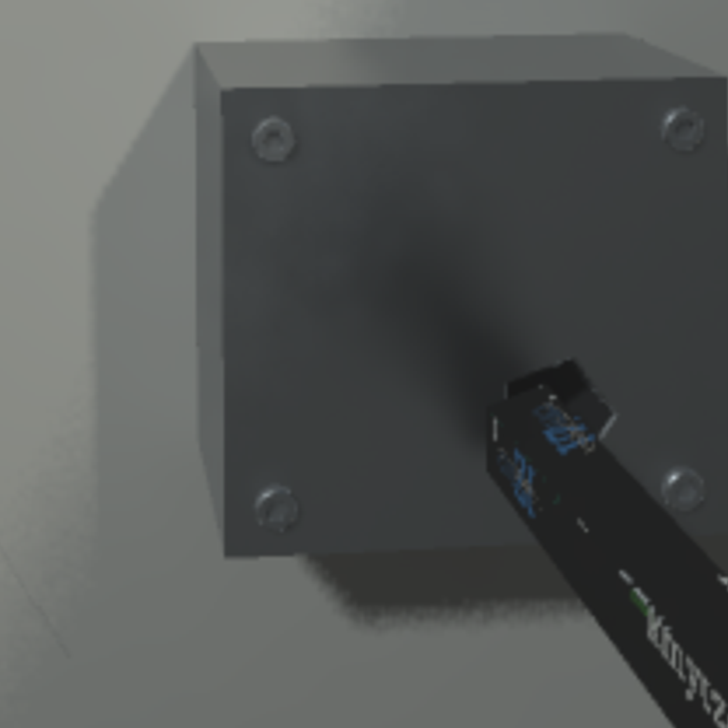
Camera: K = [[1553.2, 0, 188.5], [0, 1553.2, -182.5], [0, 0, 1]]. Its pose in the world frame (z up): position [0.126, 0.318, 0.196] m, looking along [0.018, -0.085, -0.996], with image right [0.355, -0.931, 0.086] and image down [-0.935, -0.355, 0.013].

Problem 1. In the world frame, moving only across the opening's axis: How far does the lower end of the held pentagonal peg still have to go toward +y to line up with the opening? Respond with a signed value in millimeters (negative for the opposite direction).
-3.4

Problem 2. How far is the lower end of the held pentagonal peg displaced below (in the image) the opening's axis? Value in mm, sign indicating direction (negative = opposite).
0.8

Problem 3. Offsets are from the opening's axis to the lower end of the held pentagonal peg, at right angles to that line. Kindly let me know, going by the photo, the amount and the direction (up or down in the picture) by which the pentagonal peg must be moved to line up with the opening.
Up, 0.8 mm

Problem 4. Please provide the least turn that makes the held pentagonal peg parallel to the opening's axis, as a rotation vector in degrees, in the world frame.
[-1, -1, 0]

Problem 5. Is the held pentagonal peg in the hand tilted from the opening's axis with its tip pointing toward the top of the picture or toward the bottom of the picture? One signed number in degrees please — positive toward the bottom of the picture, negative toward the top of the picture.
1

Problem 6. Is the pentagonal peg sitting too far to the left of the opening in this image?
Yes

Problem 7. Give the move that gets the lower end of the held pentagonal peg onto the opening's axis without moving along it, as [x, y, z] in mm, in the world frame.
[2.1, -3.4, 0.0]

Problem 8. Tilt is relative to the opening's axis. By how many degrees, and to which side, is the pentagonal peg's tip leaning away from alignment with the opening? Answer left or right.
2 degrees, left

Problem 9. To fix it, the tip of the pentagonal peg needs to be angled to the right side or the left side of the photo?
It needs to be angled to the right side.
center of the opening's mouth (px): [556, 417]
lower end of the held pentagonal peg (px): [528, 435]
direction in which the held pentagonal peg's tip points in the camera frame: [-0.11, 0.00, 0.99]
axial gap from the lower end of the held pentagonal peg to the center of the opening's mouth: 2.5 mm
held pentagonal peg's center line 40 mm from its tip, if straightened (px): [676, 635]
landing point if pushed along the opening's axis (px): [521, 426]
